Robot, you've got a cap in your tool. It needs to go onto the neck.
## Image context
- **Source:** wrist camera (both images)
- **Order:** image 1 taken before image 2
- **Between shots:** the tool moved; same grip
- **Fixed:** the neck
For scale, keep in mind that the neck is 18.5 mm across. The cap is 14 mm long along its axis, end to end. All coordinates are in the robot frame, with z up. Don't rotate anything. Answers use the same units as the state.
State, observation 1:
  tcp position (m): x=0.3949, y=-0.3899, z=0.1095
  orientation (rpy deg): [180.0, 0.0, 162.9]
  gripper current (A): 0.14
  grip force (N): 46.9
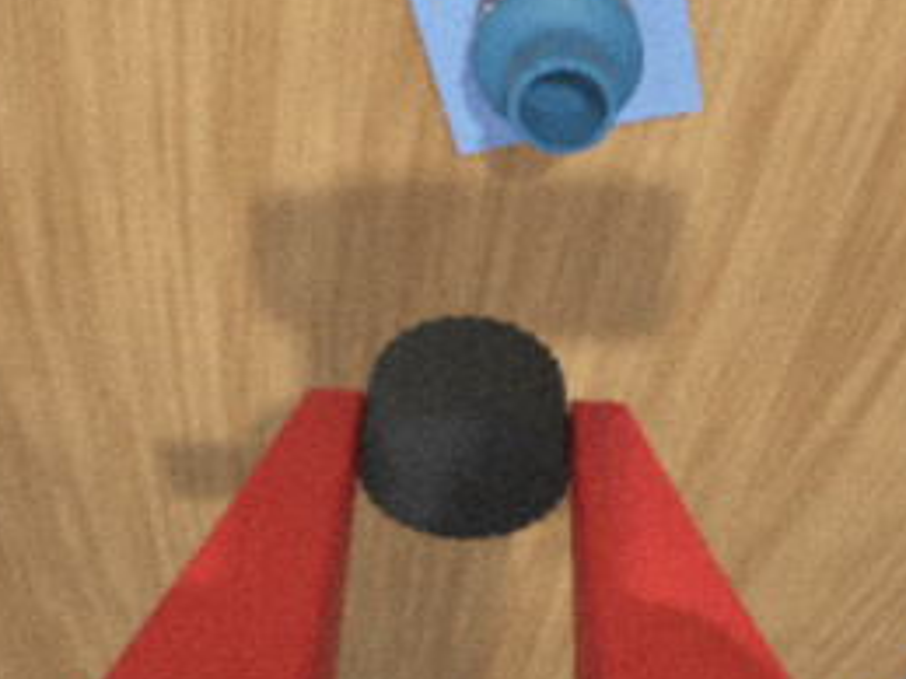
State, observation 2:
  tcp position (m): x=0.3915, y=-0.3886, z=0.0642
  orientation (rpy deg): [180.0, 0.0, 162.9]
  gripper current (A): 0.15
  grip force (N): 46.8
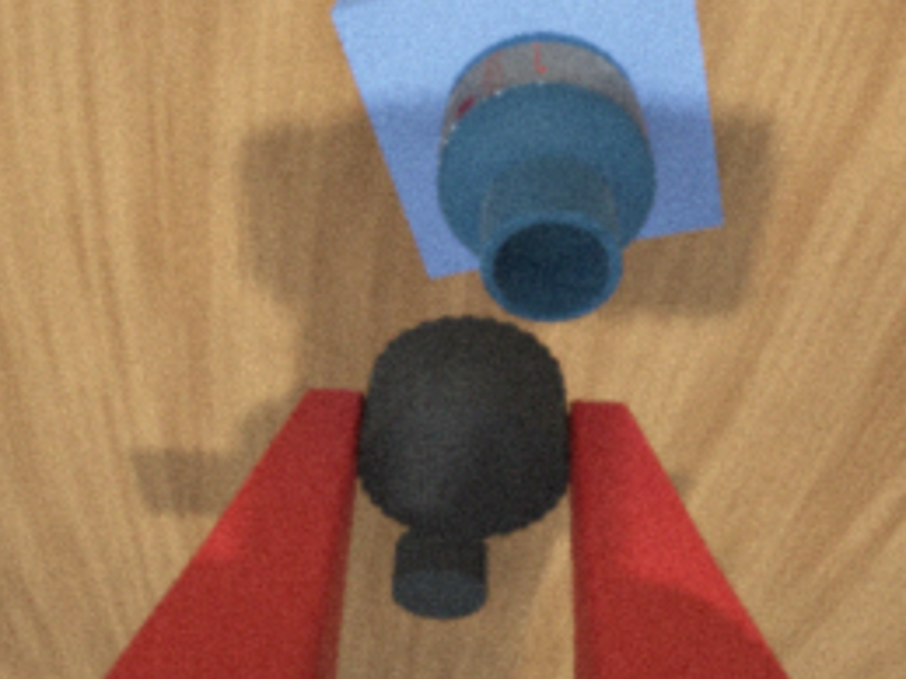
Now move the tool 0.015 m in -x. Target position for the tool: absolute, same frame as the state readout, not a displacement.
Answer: x=0.3765, y=-0.3886, z=0.0642

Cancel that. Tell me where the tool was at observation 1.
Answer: x=0.3949, y=-0.3899, z=0.1095
